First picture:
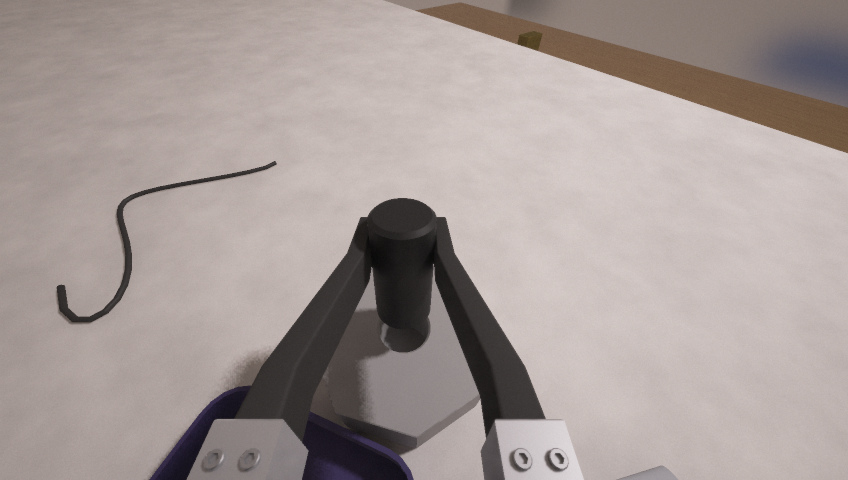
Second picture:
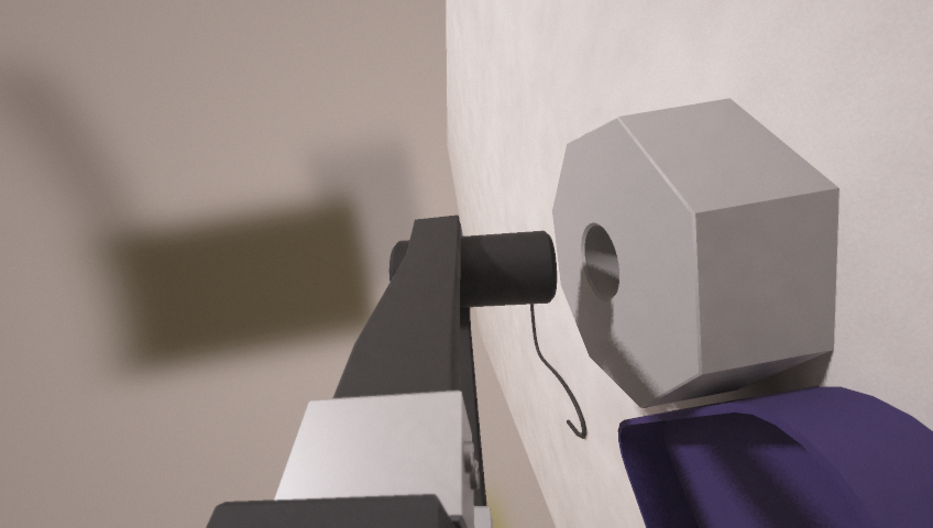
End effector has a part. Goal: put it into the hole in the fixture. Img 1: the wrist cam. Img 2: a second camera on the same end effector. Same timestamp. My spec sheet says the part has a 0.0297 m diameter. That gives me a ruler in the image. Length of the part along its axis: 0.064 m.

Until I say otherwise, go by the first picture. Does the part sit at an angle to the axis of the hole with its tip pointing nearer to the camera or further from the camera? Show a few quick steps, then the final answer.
Tip at (403, 308)
50 mm back along its center line: (402, 238)
If it were straight, that would be at (401, 251)
The difference has a component of 13.8 px further from the camera
At about 1.72 px/mm, that's 13.8 / 1.72 = 8.0 mm
Its tail end leans asin(8.0 / 50) = 9° that way, so its tip points nearer to the camera
Answer: Nearer
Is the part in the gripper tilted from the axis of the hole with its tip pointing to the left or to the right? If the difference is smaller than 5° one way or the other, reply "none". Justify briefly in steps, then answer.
Tip at (403, 308)
50 mm back along its center line: (402, 238)
If it were straight, that would be at (401, 251)
The difference has a component of 2.3 px to the right
At about 2.26 px/mm, that's 2.3 / 2.26 = 1.0 mm
Its tail end leans asin(1.0 / 50) = 1° that way, so its tip points to the left
Answer: none
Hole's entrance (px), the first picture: (403, 327)
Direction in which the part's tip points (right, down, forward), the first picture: [-0.02, 0.77, 0.64]
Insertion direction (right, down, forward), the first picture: [-0.01, 0.66, 0.75]
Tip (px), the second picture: (550, 266)
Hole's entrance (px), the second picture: (598, 262)
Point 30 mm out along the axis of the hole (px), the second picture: (526, 275)
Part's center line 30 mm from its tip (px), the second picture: (477, 271)
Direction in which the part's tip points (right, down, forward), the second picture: [0.99, -0.06, -0.09]
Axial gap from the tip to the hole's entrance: 19.2 mm
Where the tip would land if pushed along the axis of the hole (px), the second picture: (596, 258)
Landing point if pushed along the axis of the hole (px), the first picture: (404, 323)
